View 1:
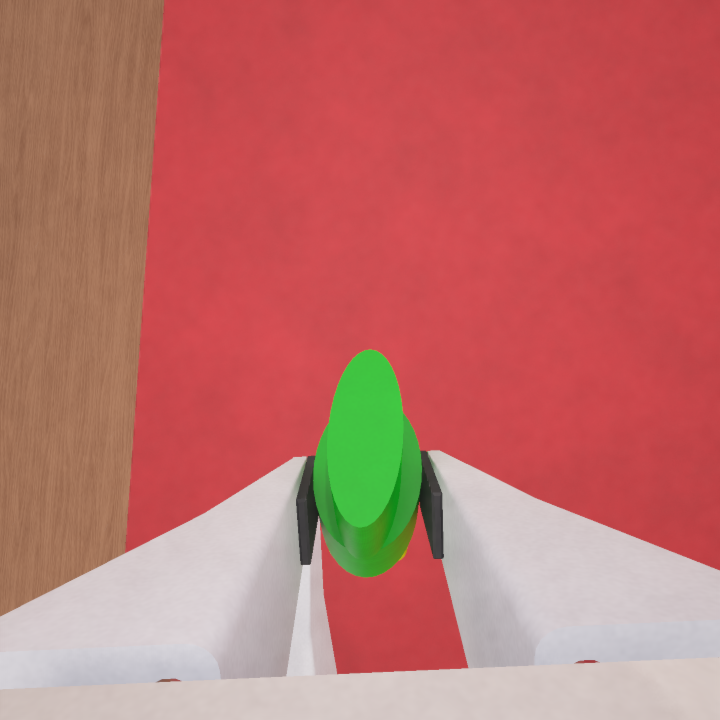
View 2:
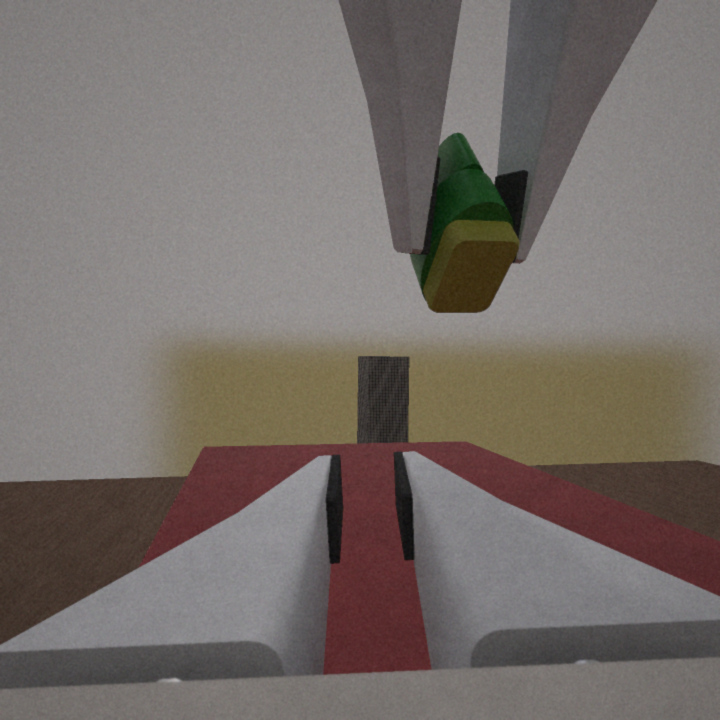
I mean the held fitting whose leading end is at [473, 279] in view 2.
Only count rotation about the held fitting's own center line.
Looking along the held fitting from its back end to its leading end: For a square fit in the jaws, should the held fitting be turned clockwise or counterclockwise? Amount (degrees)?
5° counterclockwise

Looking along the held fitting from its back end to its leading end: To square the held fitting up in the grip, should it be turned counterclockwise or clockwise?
Counterclockwise

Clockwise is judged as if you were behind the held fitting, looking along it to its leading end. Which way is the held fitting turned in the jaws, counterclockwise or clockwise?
Clockwise

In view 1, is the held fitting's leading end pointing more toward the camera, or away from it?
Away

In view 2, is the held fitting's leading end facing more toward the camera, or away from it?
Toward
